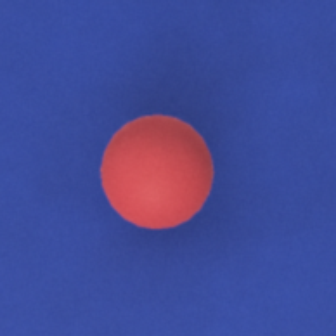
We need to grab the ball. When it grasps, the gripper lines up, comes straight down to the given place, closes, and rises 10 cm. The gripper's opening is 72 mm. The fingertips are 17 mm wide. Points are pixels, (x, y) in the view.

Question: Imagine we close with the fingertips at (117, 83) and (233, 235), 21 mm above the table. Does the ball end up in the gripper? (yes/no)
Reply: yes
